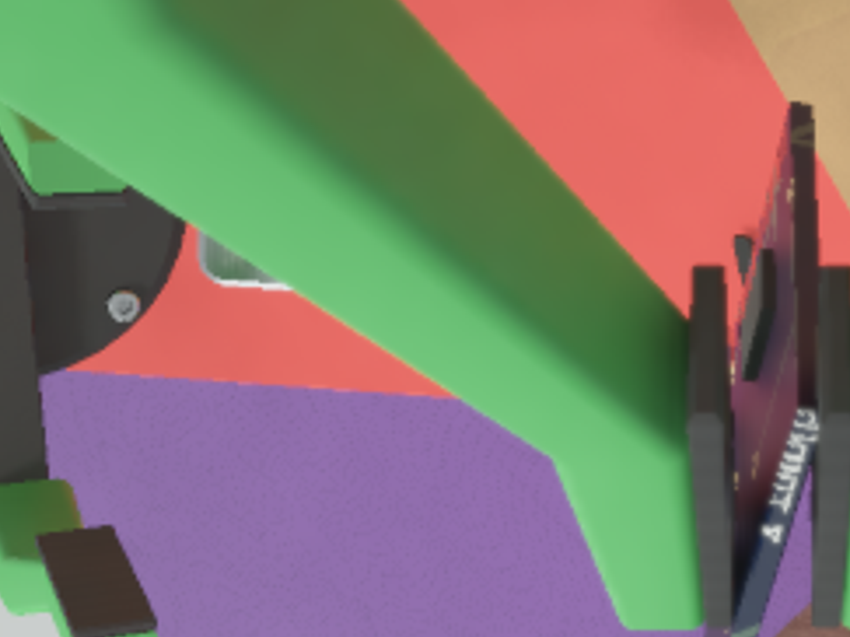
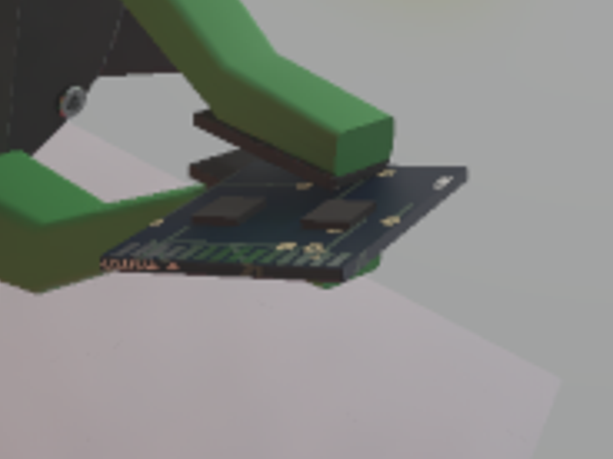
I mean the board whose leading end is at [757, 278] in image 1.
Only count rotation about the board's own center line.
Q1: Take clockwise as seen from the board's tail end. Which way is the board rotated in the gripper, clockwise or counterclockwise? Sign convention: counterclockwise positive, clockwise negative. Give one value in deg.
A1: -12
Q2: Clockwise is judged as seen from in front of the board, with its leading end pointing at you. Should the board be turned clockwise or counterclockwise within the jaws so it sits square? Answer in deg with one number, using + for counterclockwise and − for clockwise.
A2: -12
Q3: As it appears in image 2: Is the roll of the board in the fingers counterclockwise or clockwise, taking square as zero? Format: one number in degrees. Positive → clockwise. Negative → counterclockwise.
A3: -12
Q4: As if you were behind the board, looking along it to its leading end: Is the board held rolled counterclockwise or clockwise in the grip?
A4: Clockwise
